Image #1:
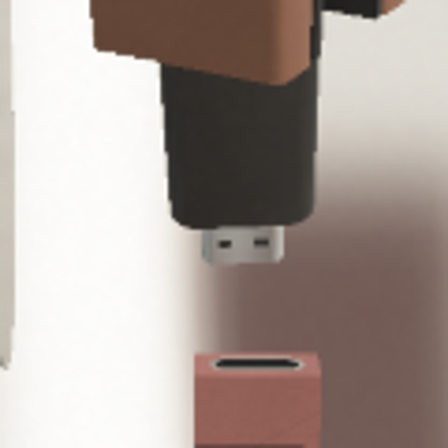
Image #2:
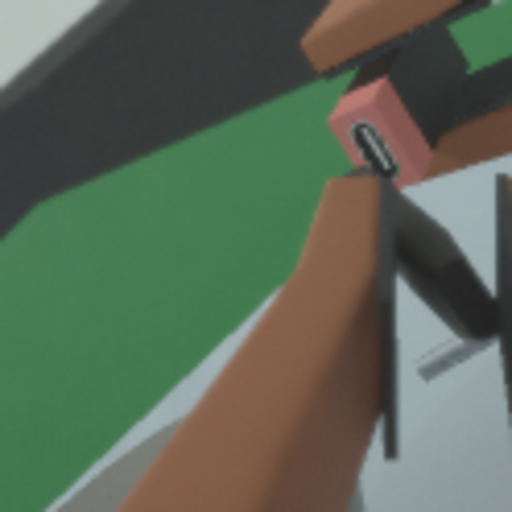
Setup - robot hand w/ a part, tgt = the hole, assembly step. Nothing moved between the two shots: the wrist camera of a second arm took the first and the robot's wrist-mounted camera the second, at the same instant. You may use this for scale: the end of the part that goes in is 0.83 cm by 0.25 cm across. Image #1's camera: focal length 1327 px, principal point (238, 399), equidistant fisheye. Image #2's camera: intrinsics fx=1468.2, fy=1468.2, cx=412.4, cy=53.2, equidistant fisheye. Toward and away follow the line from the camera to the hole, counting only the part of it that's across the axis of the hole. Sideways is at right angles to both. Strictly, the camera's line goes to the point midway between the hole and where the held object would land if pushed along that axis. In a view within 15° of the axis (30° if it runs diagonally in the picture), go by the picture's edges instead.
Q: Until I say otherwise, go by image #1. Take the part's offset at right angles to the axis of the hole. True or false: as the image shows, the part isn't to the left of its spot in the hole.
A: False

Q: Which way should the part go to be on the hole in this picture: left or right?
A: right

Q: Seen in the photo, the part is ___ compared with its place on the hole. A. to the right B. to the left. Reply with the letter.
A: B

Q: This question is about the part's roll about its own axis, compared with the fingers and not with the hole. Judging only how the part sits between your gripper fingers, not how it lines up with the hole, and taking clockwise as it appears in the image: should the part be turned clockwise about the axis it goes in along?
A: Yes

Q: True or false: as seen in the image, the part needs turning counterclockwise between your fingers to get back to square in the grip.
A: False

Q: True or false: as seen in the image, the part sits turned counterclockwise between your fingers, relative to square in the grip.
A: True

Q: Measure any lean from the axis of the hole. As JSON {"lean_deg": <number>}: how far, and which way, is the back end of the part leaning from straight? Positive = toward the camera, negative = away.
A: {"lean_deg": 32}

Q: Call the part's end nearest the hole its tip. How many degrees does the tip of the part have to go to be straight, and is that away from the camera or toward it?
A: 32°, toward the camera
